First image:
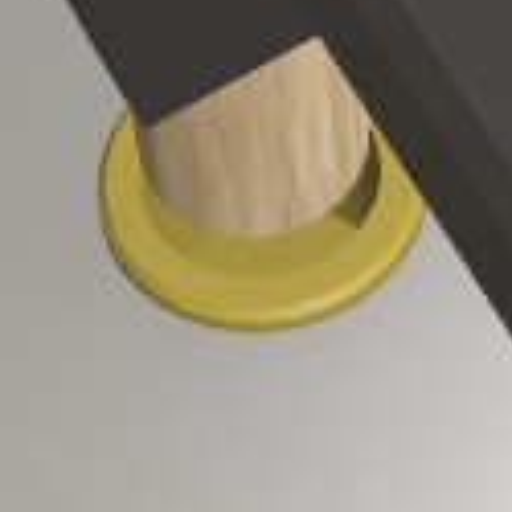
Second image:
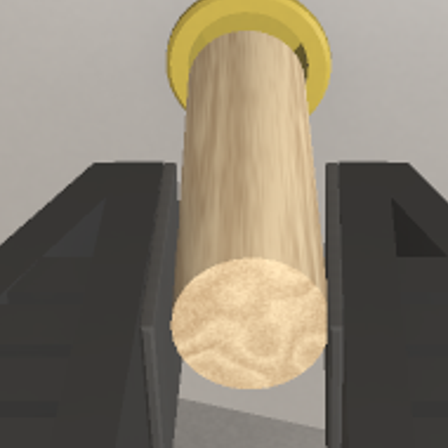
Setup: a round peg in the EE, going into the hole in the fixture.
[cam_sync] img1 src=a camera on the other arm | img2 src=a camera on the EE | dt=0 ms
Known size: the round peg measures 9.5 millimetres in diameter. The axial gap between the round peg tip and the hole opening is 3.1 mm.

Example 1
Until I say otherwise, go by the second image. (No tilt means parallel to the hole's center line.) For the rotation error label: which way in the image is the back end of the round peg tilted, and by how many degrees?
Right, 3°
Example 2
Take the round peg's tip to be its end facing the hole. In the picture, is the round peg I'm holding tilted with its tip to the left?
Yes
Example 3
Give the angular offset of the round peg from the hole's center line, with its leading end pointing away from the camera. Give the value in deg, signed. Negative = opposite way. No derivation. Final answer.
+1
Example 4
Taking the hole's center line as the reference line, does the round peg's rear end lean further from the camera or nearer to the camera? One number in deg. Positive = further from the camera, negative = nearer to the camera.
-1
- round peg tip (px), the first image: (253, 134)
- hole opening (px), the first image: (260, 173)
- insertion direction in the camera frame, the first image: [0.06, 0.51, 0.86]
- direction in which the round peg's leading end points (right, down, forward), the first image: [0.03, 0.47, 0.88]
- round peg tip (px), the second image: (246, 84)
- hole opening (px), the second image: (248, 68)
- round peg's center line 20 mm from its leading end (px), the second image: (248, 208)
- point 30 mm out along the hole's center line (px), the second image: (228, 265)
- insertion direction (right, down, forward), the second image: [0.01, -0.47, 0.88]
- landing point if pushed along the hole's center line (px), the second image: (248, 68)
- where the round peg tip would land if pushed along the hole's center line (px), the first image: (259, 174)
